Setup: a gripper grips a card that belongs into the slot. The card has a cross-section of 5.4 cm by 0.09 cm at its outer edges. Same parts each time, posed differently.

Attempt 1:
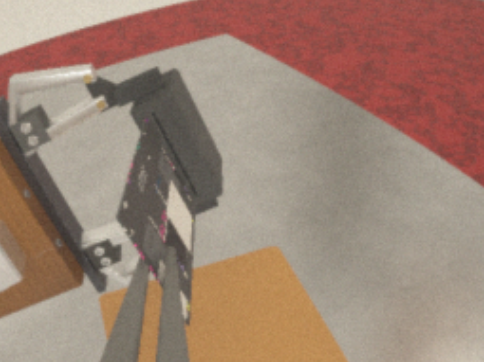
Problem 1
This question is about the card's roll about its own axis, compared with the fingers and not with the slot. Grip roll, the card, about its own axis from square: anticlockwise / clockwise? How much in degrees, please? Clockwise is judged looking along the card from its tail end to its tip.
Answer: anticlockwise, 32 deg
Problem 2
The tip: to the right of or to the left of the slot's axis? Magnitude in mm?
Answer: left, 2 mm
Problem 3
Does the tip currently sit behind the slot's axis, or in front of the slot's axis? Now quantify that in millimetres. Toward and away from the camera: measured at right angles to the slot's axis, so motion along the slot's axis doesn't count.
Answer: in front, 3 mm
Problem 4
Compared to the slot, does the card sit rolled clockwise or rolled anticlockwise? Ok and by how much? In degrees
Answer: 0 deg
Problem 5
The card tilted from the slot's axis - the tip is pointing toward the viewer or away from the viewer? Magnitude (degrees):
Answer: 0 deg
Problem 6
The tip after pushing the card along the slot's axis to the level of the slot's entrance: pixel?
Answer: (173, 151)

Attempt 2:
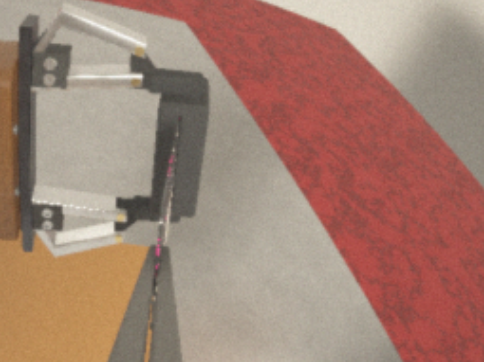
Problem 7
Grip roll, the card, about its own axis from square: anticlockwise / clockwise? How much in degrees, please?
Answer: 0 deg
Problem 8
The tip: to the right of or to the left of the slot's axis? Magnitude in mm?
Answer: 0 mm
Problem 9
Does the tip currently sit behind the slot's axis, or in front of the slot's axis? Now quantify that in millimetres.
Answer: 0 mm
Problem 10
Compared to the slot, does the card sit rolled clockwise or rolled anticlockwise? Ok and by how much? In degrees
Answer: 0 deg
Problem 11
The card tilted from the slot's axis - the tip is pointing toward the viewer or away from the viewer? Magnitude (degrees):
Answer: away, 5 deg
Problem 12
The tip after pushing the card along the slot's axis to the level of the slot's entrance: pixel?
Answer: (174, 166)

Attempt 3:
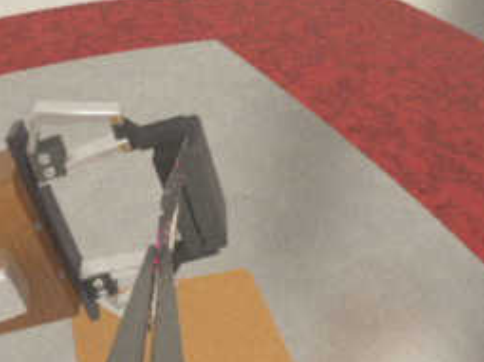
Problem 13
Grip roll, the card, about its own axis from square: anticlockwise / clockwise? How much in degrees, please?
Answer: 0 deg
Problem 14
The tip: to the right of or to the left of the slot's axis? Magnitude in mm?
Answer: left, 5 mm
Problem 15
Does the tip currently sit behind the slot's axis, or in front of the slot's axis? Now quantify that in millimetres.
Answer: in front, 15 mm
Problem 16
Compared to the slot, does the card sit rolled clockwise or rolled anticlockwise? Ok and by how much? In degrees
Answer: clockwise, 23 deg
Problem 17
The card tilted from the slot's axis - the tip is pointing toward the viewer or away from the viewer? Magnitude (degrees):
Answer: away, 12 deg
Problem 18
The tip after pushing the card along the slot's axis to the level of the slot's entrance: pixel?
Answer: (181, 183)

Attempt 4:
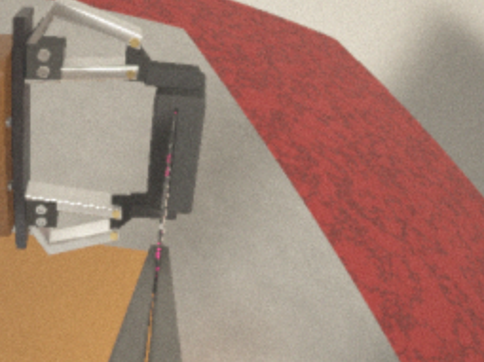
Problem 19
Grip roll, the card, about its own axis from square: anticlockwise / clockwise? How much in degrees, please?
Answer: 0 deg
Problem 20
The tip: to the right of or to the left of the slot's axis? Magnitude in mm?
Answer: 0 mm
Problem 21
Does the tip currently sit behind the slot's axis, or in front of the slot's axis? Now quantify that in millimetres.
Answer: 0 mm
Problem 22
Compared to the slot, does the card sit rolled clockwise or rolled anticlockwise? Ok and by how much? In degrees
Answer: 0 deg
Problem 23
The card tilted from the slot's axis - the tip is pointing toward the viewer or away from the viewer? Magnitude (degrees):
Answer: 0 deg
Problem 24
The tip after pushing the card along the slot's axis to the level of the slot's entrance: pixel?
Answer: (170, 160)

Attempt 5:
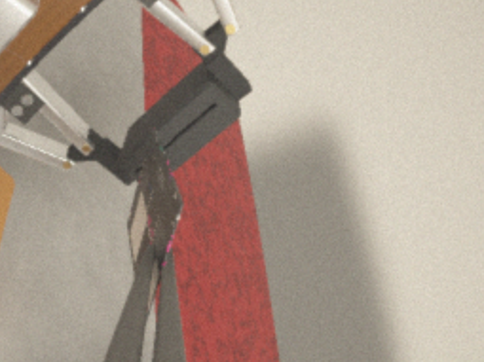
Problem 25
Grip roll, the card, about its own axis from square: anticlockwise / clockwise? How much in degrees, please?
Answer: clockwise, 10 deg
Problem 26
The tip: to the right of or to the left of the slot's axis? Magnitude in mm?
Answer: left, 13 mm
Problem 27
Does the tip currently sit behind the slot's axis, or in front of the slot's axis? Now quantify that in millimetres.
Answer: behind, 20 mm
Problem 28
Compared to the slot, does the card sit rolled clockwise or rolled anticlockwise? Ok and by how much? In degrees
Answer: anticlockwise, 29 deg
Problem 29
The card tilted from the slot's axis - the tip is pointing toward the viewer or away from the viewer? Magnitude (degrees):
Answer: away, 8 deg
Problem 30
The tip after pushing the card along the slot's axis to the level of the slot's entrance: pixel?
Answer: (141, 169)

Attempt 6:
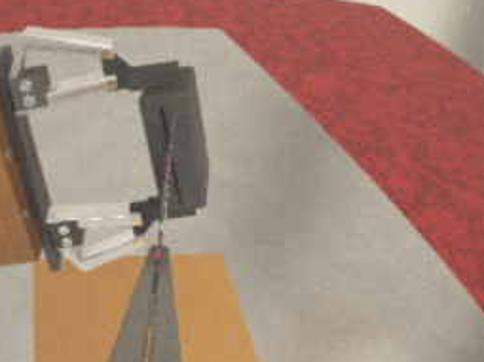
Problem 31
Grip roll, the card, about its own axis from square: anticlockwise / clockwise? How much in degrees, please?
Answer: 0 deg
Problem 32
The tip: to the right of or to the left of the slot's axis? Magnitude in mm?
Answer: 0 mm
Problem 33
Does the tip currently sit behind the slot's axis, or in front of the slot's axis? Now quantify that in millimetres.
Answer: 0 mm
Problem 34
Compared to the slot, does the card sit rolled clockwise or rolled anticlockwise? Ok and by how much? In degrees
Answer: clockwise, 15 deg
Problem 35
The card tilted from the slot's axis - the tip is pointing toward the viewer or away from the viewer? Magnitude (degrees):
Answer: away, 1 deg
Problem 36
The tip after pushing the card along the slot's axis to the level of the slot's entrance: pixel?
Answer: (171, 158)

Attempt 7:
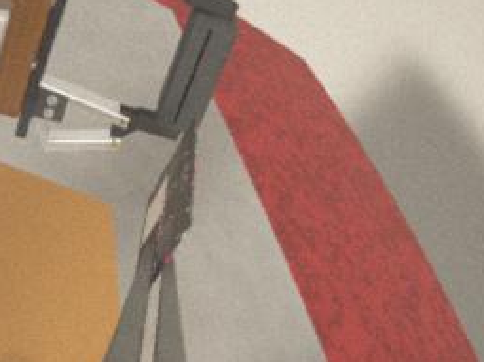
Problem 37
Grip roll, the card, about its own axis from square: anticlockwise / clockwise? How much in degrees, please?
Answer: clockwise, 21 deg
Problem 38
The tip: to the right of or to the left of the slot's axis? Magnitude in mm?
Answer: left, 5 mm
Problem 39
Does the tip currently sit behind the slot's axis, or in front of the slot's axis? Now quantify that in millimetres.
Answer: behind, 31 mm
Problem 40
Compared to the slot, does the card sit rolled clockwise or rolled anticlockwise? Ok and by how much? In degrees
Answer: clockwise, 7 deg
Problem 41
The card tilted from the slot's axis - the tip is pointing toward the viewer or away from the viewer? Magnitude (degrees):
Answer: toward, 2 deg
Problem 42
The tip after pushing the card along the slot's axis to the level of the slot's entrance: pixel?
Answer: (175, 130)

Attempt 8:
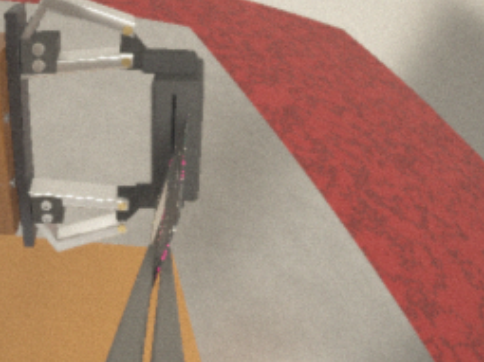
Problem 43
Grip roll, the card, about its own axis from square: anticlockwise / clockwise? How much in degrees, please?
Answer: clockwise, 12 deg
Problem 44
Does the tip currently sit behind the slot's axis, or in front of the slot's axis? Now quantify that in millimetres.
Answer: behind, 7 mm
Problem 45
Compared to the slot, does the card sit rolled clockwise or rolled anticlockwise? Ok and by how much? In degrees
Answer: clockwise, 16 deg
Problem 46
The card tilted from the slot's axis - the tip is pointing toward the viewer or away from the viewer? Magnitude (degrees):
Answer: 0 deg
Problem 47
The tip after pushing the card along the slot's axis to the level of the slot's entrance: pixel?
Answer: (171, 160)
